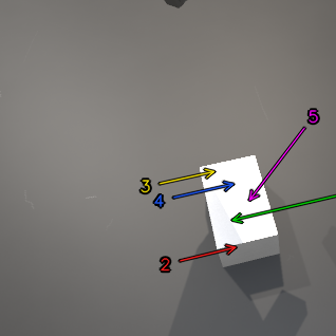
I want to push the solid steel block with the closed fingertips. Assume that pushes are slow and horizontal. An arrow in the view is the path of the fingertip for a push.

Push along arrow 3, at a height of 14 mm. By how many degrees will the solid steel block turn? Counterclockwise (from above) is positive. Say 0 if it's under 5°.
-18
